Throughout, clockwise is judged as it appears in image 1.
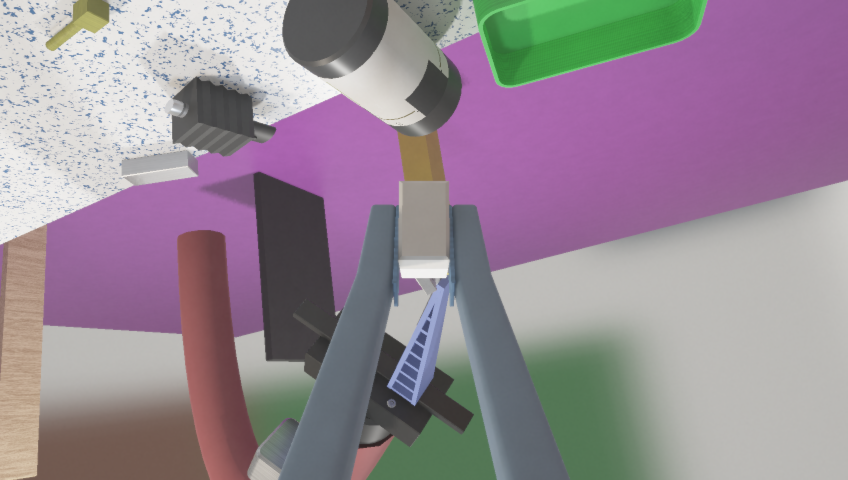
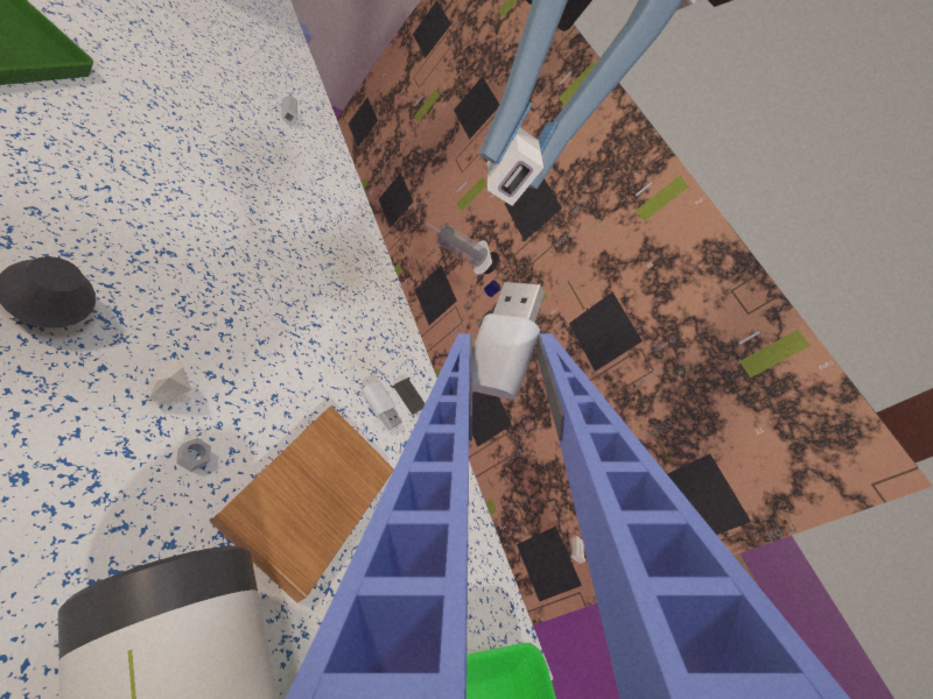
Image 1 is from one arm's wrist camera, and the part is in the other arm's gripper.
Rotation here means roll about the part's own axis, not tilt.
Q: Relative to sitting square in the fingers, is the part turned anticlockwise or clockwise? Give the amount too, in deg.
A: clockwise, 28°
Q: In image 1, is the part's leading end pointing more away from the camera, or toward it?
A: toward
